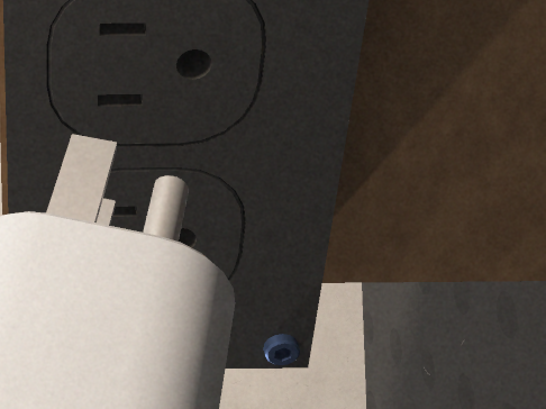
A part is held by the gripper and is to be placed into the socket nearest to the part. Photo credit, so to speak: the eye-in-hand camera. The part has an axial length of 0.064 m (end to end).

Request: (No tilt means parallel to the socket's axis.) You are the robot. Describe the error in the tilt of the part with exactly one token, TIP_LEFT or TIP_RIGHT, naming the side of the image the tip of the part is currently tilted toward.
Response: TIP_RIGHT
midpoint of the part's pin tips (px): [130, 176]
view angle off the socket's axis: 33 degrees
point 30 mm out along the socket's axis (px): [182, 190]
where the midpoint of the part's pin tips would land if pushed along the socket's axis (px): [119, 103]
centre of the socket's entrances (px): [155, 65]
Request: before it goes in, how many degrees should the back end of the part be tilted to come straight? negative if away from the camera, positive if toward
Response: +10°
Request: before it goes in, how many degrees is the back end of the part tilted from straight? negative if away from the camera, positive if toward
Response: -10°
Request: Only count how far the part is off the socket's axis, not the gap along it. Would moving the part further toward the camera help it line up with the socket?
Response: Yes
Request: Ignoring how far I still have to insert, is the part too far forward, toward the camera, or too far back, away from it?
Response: It's too far back.
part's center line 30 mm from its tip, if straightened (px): [155, 339]
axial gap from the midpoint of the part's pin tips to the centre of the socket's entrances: 18.1 mm
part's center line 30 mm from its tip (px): [80, 366]
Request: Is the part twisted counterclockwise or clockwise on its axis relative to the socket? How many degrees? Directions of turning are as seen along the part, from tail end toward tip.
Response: 0 degrees
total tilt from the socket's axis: 21 degrees
